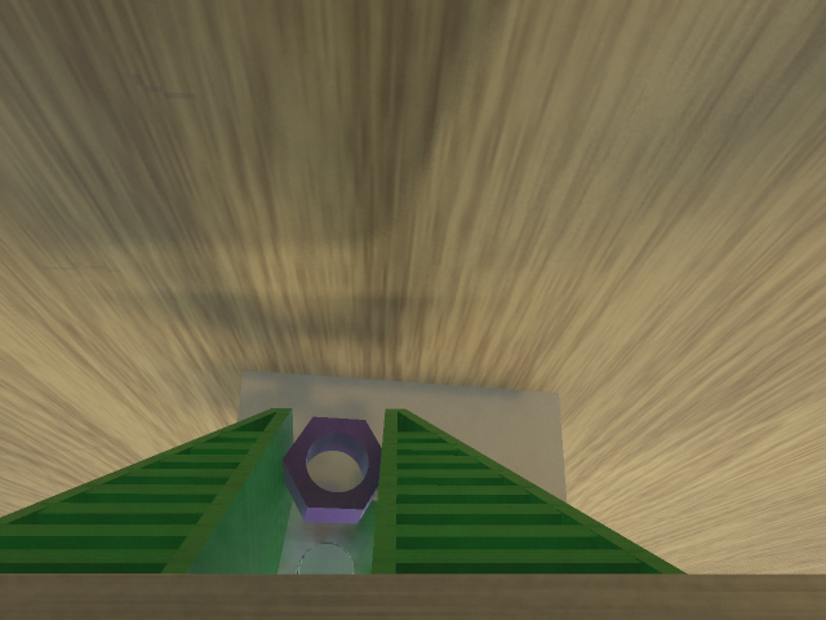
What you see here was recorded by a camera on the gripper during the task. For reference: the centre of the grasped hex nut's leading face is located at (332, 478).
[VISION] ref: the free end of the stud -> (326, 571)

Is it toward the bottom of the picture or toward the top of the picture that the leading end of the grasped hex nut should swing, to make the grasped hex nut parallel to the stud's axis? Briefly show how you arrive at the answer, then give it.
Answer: Leading end at (332, 478)
10 mm back along its center line: (339, 453)
If it were straight, that would be at (338, 463)
The difference has a component of 10.5 px toward the top of the picture
At about 7.55 px/mm, that's 10.5 / 7.55 = 1.4 mm
Its tail end leans asin(1.4 / 10) = 8° that way, so its leading end points toward the bottom of the picture
Answer: Up
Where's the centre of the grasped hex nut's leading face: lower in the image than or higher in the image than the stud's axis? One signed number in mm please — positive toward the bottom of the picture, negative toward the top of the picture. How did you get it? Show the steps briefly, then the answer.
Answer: Leading end at (332, 478), stud at (326, 571)
Gap along the axis ≈ 1.0 mm
Pushed straight on, it lands at (332, 480)
Its miss has a component of 91.2 px toward the top of the picture
Scale that way ≈ 7.31 px/mm
Offset = 91.2 / 7.31 = 12.5 mm
Answer: -12.5
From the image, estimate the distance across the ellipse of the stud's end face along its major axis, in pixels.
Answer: 59 px
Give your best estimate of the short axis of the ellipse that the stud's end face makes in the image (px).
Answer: 55 px
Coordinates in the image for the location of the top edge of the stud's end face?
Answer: (327, 542)
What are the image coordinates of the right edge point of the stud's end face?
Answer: (354, 571)
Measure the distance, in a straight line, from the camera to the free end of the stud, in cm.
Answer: 10.6 cm
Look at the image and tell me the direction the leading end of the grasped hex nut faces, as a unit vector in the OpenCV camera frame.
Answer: [-0.19, 0.53, 0.82]
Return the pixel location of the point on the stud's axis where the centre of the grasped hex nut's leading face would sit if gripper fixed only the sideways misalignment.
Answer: (327, 570)
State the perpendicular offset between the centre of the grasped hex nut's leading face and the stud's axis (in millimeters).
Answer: 12.5 mm
